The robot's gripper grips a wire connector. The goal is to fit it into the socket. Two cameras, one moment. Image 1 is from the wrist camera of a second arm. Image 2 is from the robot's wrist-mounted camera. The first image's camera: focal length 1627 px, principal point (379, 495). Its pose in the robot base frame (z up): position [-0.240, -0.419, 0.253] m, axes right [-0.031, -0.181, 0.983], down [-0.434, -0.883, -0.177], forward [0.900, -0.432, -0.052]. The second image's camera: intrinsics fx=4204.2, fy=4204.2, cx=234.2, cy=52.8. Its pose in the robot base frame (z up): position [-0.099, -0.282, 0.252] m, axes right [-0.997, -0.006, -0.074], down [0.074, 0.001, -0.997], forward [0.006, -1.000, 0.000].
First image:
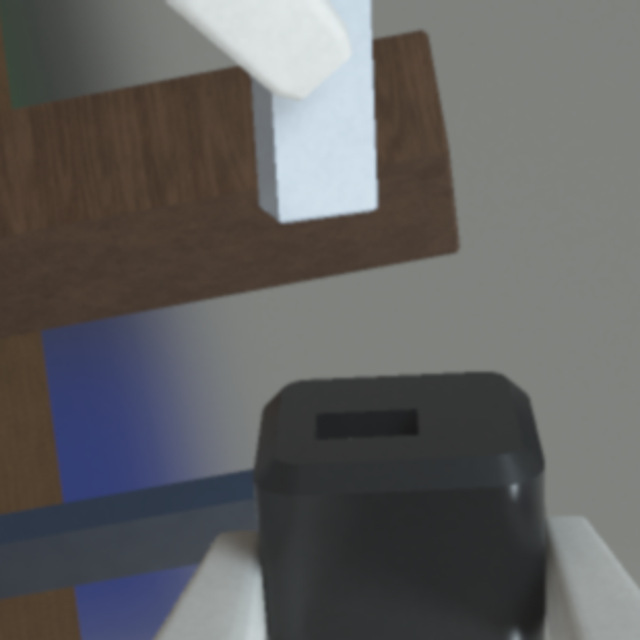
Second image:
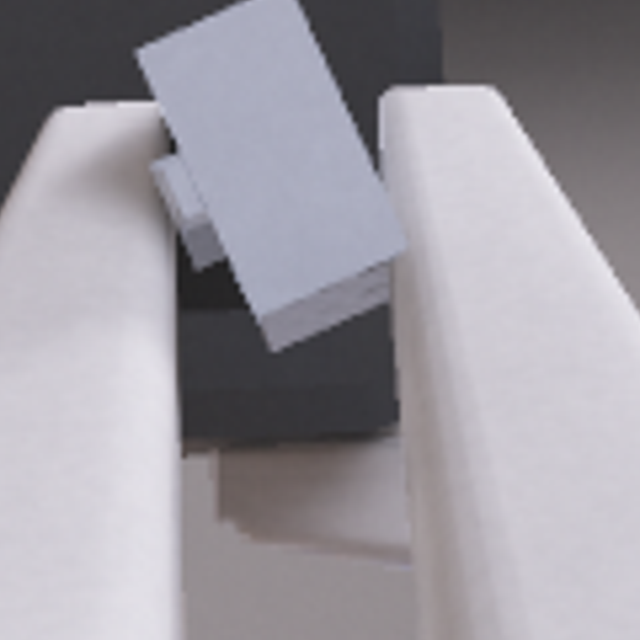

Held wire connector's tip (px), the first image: (318, 210)
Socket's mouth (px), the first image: (366, 424)
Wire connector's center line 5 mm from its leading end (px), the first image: (315, 153)
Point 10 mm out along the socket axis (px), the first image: (361, 325)
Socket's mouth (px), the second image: (226, 206)
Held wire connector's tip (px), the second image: (287, 227)
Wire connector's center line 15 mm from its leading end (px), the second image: (279, 185)
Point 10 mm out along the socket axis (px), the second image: (222, 184)
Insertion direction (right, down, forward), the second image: [0.02, 0.13, 0.99]
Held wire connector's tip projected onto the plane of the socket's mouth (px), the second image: (289, 271)
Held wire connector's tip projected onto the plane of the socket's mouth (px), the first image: (332, 437)
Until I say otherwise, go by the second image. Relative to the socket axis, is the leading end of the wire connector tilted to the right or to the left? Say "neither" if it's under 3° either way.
neither
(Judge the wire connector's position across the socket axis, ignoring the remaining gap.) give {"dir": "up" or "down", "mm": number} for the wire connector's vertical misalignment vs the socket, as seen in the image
{"dir": "down", "mm": 3.0}
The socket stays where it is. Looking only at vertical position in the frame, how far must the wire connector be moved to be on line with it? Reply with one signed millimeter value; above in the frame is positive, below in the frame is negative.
+3.0 mm
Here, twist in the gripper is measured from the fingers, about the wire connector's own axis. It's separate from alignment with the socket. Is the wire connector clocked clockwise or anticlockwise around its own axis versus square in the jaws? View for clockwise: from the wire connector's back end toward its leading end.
Anticlockwise
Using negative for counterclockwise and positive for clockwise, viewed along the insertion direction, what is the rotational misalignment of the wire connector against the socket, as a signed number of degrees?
-21°
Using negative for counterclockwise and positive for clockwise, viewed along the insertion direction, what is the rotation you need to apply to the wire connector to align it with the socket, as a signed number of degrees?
+21°
